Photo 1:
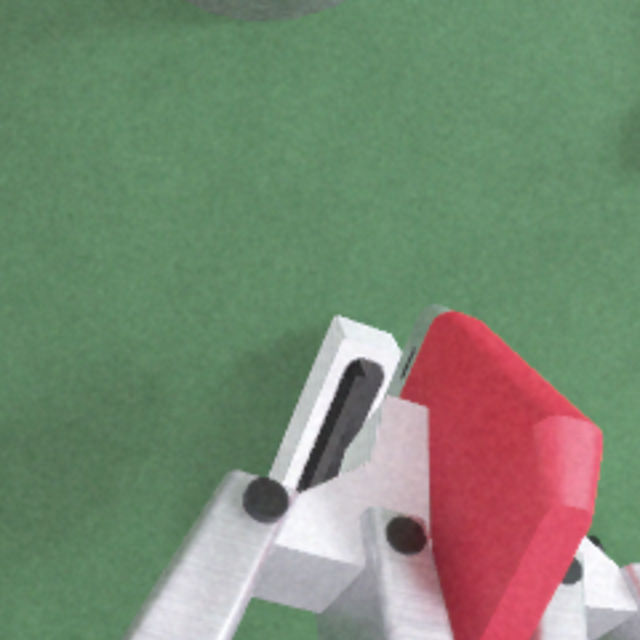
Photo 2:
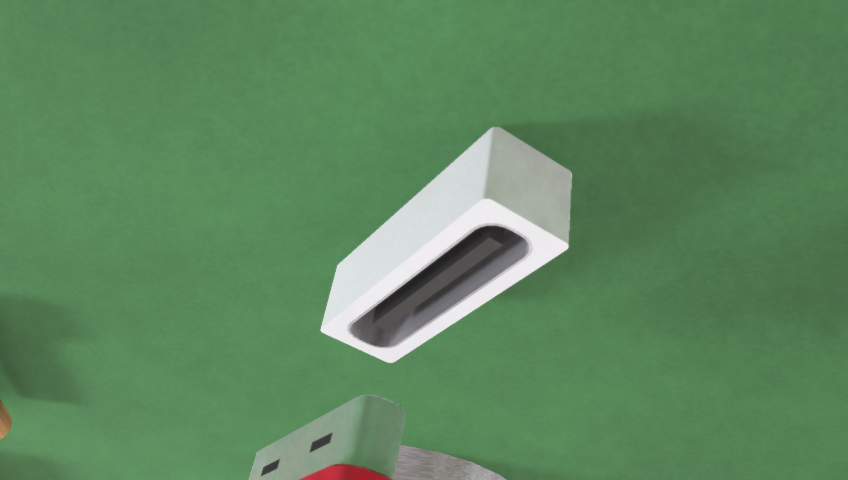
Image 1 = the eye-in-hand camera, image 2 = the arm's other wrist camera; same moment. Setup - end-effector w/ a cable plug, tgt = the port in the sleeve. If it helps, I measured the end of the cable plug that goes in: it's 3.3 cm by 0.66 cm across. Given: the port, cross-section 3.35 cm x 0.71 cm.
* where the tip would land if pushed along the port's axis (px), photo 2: (348, 336)
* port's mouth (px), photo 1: (335, 441)
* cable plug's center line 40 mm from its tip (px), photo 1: (493, 543)
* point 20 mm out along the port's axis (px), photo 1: (355, 504)
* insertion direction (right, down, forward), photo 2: [0.15, -0.78, 0.61]
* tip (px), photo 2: (325, 434)

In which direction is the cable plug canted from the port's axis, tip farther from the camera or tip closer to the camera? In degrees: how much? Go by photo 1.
farther, 2 deg

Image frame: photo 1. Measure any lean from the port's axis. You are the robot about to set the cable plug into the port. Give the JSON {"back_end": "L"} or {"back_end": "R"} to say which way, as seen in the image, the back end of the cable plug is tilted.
{"back_end": "R"}

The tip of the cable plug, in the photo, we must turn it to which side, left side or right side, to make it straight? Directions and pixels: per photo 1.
right

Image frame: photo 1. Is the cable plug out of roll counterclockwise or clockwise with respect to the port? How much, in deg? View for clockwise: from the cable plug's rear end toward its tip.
0 deg
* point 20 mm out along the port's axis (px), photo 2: (405, 440)
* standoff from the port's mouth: 14.7 mm
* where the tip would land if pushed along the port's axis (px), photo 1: (383, 361)

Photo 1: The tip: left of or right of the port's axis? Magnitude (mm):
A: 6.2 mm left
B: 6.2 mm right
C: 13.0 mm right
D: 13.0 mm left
C

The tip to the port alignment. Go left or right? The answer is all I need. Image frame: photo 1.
left

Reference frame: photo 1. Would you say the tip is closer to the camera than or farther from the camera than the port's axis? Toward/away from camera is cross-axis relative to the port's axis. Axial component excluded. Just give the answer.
closer

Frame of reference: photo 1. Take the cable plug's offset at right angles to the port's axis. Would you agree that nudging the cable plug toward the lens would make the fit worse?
Yes
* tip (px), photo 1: (402, 400)
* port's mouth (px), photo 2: (431, 293)
